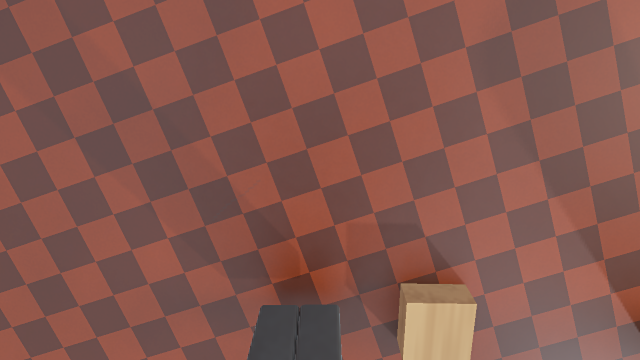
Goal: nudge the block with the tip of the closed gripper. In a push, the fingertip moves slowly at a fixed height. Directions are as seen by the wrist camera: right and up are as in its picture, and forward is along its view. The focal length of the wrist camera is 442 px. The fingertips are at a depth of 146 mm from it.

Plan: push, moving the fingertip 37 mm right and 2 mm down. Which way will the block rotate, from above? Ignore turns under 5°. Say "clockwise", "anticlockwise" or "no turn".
no turn

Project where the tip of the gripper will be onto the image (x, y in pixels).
[411, 324]

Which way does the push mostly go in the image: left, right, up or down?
right

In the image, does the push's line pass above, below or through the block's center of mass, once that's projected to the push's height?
Through it

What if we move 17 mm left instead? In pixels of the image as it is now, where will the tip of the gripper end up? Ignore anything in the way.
[249, 317]
